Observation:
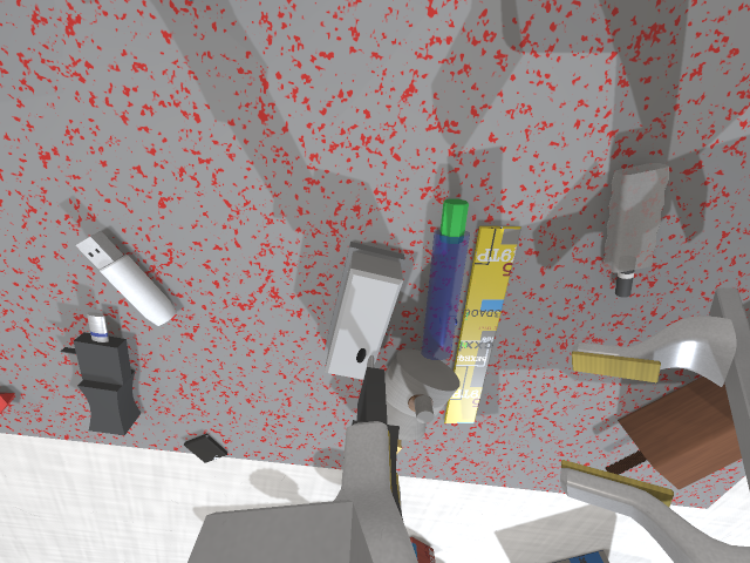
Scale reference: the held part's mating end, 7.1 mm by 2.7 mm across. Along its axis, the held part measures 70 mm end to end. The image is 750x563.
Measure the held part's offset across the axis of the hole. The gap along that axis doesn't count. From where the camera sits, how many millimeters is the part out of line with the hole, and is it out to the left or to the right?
3.9 mm, to the right

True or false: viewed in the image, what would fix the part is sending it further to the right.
False

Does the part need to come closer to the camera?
Yes.

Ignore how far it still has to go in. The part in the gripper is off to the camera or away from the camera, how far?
Away from the camera, 0.9 mm.

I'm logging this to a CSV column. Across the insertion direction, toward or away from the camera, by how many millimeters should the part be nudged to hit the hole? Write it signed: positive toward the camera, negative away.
0.9

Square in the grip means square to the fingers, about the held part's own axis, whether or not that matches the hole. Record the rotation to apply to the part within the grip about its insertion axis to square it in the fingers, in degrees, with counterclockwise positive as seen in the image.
+21°

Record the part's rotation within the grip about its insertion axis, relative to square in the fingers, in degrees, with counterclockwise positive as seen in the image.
-21°
